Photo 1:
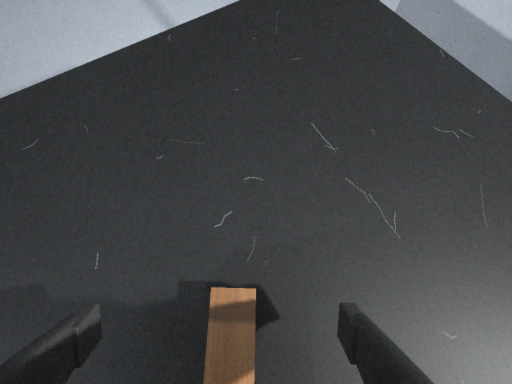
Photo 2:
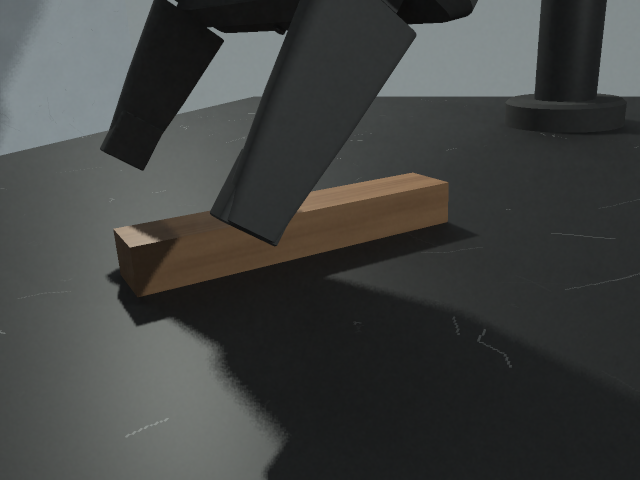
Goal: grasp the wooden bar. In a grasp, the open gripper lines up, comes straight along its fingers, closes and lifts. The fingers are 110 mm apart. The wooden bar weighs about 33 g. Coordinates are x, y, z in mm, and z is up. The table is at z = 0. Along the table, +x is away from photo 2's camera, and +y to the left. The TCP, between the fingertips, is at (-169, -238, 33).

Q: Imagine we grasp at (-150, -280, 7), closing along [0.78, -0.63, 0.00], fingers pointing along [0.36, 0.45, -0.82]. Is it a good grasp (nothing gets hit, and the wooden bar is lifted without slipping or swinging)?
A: No
